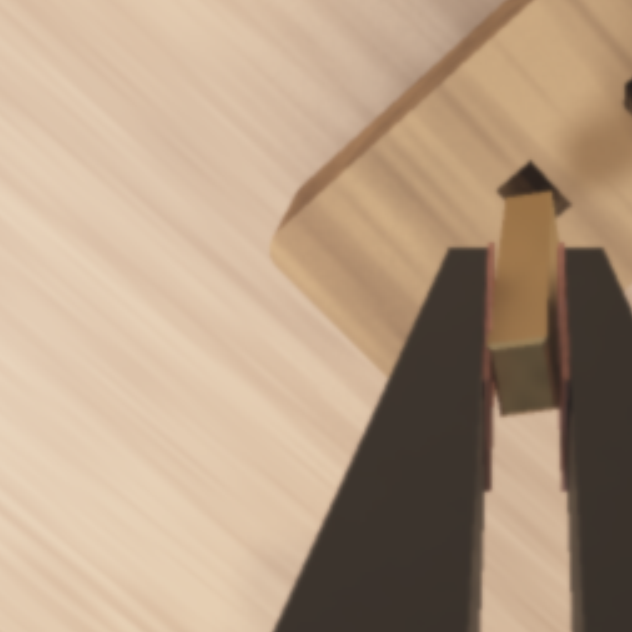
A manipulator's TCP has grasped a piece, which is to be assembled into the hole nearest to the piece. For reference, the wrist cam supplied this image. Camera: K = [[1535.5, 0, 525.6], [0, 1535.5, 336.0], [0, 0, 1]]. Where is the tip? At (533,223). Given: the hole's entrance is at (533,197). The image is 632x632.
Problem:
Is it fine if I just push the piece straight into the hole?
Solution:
Not yet. Turn the piece 33° counterclockwise, as seen from its tail end. Then slide it straight in.
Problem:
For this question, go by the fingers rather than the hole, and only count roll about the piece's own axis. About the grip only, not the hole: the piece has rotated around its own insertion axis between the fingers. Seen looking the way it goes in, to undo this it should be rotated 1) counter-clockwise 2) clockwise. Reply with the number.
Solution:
2
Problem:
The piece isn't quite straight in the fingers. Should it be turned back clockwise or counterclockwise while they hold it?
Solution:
It should be turned back clockwise, 9 degrees.
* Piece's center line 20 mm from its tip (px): (529,276)
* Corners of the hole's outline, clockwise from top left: (495,190), (530,159), (572,205), (537,235)
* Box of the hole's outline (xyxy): [495, 159, 572, 235]
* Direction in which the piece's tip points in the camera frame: [0.02, -0.38, 0.92]
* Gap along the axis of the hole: 11.7 mm
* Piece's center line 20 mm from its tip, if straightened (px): (533,274)
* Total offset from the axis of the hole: 0.1 mm
